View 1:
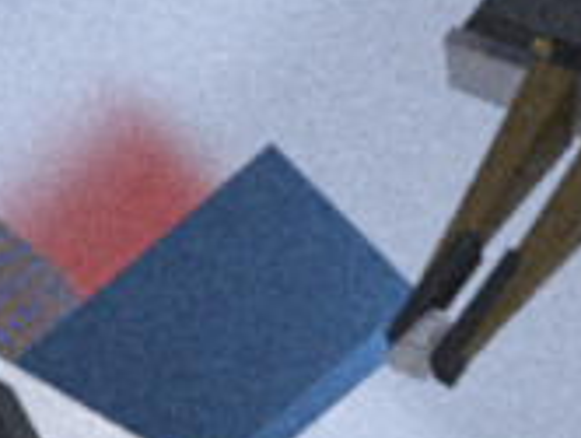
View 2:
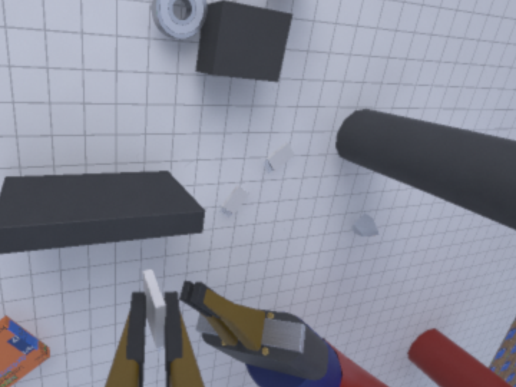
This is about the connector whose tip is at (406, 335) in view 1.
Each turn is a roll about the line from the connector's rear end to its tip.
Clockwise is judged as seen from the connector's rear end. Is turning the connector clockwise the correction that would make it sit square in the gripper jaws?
Yes

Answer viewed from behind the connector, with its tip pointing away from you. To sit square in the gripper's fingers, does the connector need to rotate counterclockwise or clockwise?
Clockwise

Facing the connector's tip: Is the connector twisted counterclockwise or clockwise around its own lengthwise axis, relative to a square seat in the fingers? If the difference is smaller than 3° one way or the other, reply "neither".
Clockwise

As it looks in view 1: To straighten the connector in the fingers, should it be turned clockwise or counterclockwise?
Counterclockwise
